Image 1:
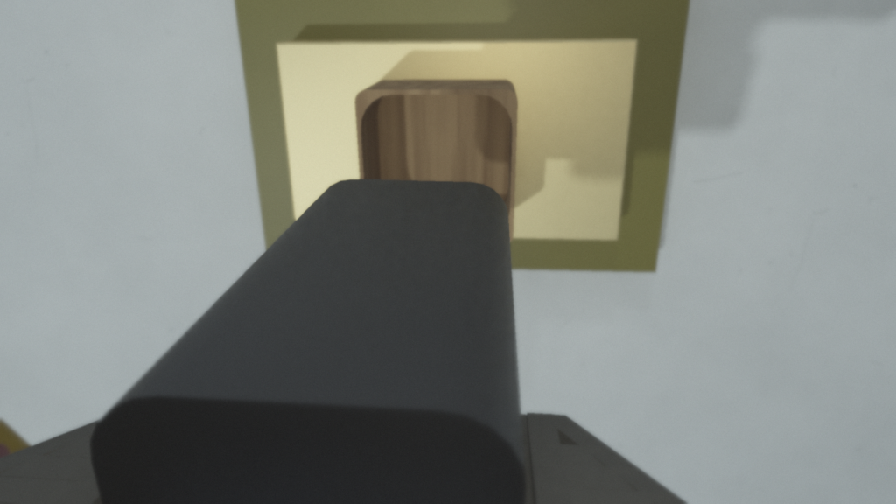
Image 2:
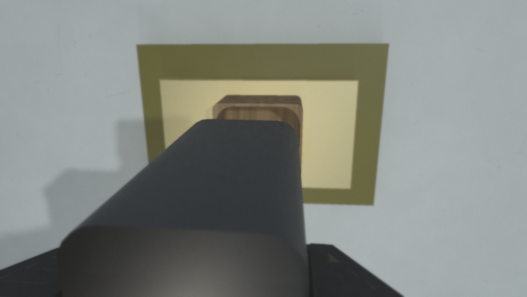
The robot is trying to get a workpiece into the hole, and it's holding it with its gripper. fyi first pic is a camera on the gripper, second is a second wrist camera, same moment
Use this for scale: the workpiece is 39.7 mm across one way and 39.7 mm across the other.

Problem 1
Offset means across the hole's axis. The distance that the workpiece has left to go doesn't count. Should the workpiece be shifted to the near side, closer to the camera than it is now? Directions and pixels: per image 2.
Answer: No
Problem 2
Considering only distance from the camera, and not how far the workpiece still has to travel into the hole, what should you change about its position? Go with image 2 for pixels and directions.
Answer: Move it farther from the camera
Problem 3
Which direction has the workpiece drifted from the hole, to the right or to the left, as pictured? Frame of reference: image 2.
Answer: It has drifted to the left.
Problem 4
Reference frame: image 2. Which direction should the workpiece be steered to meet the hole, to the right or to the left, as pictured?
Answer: It should be steered to the right.
